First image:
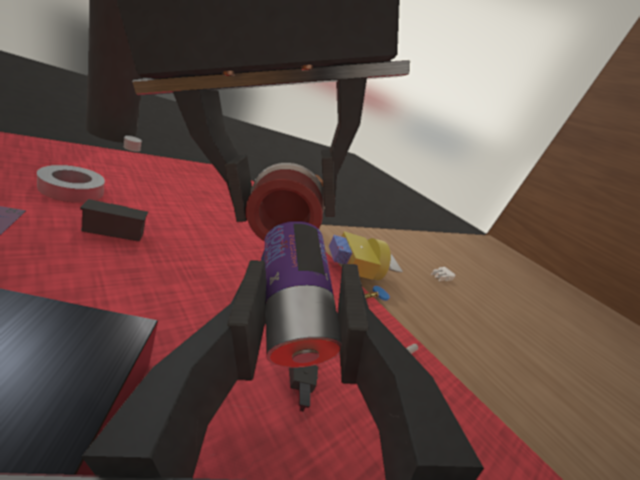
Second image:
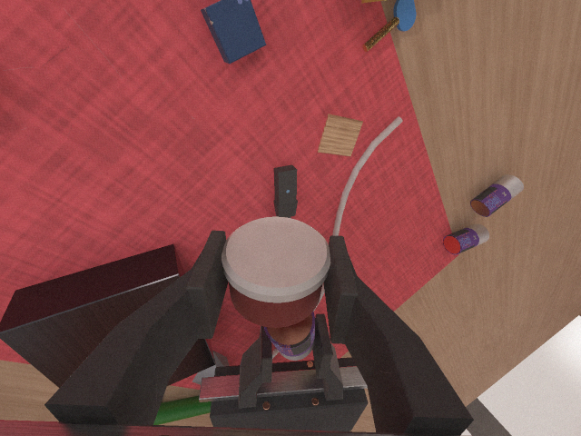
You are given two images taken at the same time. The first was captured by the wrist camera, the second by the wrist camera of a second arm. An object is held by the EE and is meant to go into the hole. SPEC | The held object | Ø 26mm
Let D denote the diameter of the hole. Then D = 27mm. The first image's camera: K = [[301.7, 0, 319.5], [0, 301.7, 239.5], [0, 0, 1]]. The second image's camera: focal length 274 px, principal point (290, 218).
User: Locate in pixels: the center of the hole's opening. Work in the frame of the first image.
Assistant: (284, 216)
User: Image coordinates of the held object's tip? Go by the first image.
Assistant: (294, 241)
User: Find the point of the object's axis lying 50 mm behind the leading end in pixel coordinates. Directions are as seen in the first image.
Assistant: (305, 354)
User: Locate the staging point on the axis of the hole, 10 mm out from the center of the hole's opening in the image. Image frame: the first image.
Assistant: (282, 225)
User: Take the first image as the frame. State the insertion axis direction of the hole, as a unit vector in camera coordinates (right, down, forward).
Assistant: [0.01, -0.51, 0.86]
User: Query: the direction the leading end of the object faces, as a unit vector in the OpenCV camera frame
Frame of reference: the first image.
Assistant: [-0.13, -0.75, 0.65]
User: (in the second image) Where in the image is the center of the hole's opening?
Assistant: (275, 286)
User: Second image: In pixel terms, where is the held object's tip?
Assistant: (289, 319)
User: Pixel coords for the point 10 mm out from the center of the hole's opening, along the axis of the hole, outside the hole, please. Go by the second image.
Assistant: (275, 300)
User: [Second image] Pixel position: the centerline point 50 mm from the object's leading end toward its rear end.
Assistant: (294, 338)
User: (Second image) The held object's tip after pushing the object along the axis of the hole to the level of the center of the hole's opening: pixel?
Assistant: (291, 286)
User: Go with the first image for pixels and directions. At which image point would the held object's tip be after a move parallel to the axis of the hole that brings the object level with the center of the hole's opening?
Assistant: (298, 216)
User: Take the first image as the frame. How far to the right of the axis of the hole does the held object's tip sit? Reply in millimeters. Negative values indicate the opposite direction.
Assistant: 7
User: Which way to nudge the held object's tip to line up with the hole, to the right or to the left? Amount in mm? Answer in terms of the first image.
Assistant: Left, 7 mm
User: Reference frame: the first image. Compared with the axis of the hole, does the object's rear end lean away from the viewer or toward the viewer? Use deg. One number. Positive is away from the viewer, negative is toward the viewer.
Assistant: 16
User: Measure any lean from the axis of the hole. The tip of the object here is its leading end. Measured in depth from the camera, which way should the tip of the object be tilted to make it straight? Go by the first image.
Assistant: Away from the camera
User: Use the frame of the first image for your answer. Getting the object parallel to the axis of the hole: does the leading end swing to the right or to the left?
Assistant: Right
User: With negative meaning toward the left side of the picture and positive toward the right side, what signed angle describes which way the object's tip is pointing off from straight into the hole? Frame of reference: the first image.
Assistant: -12°
